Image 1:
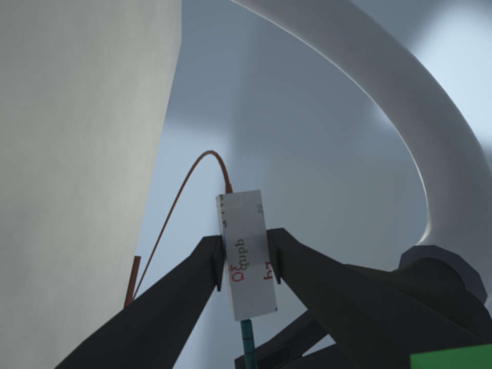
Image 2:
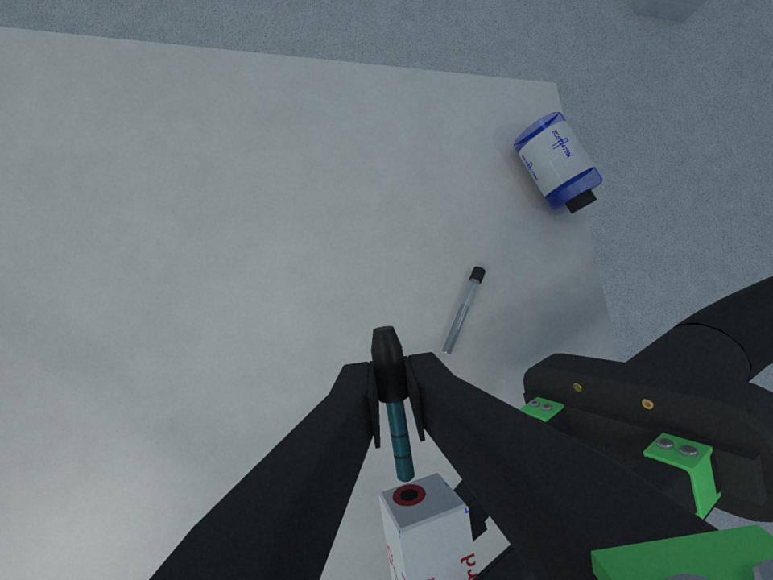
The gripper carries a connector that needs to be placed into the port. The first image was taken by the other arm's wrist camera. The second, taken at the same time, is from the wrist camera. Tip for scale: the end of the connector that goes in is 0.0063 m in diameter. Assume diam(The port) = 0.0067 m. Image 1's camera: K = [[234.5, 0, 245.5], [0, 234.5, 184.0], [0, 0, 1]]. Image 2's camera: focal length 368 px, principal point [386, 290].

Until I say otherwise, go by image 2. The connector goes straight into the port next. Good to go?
Yes. It's lined up and straight, so push it straight in.
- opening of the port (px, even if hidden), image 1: [244, 306]
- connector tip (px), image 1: [245, 318]
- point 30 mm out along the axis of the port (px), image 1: [251, 362]
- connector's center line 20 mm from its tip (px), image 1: [250, 355]
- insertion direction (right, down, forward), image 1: [-0.13, -0.99, 0.07]
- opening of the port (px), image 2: [409, 494]
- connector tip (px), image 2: [406, 478]
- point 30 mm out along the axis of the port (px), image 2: [397, 414]
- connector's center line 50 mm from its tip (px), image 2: [385, 340]
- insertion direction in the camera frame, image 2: [0.14, 0.99, 0.09]
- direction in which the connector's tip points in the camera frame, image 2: [0.15, 0.98, 0.09]
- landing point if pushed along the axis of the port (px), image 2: [408, 494]
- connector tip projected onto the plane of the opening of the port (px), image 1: [244, 306]
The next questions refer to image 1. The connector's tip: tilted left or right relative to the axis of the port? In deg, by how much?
0°
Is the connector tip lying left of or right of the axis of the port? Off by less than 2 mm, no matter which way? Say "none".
none
